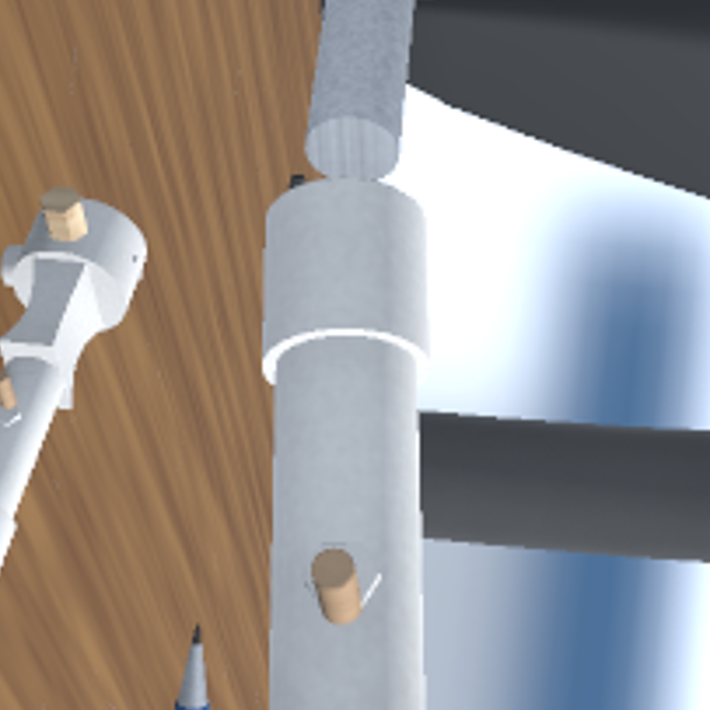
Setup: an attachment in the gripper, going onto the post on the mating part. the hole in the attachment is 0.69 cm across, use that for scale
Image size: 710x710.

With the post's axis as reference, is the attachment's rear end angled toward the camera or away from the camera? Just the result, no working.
Away

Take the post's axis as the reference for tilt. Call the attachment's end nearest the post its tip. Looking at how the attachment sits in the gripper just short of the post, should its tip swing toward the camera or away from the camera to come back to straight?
Its tip should swing 9° away from the camera.

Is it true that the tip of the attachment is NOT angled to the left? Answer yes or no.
no

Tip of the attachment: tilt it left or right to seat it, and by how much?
Right by 6°

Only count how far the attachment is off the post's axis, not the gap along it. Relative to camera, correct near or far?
Near
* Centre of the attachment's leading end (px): (346, 219)
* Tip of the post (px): (352, 151)
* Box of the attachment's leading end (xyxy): [265, 174, 426, 260]
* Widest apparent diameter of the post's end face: 95 px
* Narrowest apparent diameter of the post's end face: 66 px
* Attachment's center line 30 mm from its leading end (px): (346, 646)
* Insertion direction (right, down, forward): [0.04, -0.82, 0.57]
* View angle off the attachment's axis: 58°
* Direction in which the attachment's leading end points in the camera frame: [-0.04, -0.91, 0.42]
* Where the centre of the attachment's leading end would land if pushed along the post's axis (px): (352, 170)
